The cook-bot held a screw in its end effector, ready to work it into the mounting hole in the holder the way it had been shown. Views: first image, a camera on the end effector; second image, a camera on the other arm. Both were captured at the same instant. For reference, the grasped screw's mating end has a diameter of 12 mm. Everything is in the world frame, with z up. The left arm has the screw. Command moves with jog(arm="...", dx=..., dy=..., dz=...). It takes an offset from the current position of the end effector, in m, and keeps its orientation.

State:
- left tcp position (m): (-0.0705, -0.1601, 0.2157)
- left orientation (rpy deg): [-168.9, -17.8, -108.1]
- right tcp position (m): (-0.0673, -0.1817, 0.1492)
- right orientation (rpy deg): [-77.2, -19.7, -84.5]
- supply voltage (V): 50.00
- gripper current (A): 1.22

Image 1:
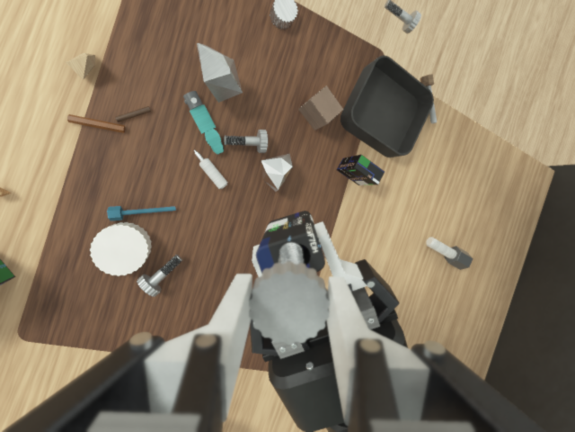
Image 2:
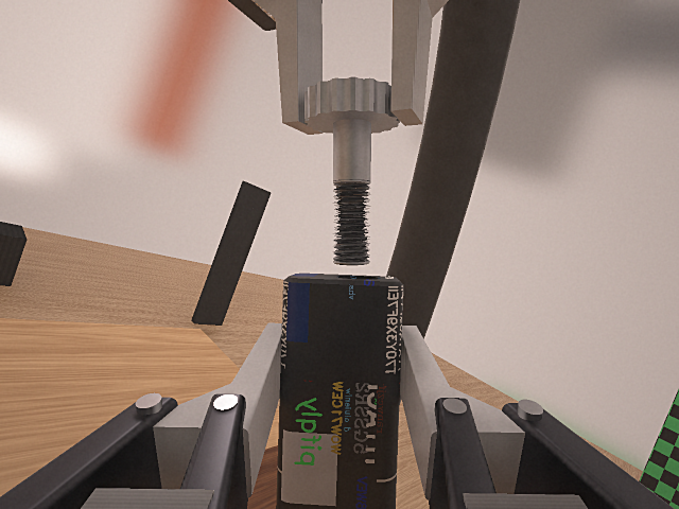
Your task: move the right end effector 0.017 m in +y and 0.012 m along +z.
jog(arm="right", dx=0.0000, dy=0.0170, dz=0.0120)
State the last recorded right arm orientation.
[-77.2, -19.7, -84.5]
